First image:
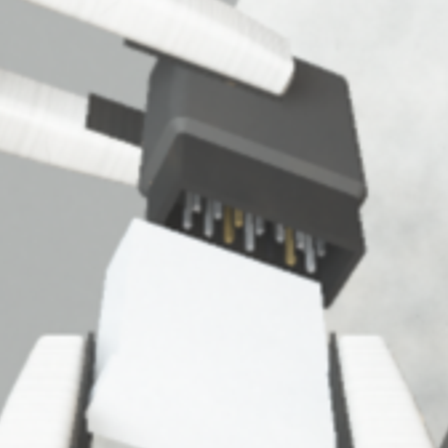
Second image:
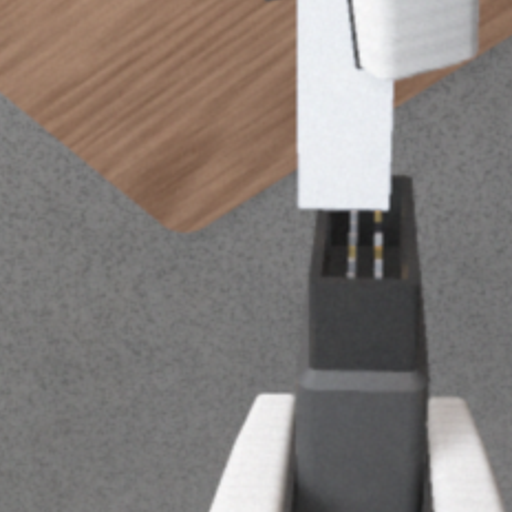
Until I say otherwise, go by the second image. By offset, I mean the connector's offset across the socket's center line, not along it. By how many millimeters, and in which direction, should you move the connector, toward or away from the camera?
6.7 mm away from the camera
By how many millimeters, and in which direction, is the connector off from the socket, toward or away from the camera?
6.7 mm toward the camera
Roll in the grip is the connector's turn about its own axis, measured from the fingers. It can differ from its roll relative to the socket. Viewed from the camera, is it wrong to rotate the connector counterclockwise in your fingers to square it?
No
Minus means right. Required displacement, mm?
-2.2 mm
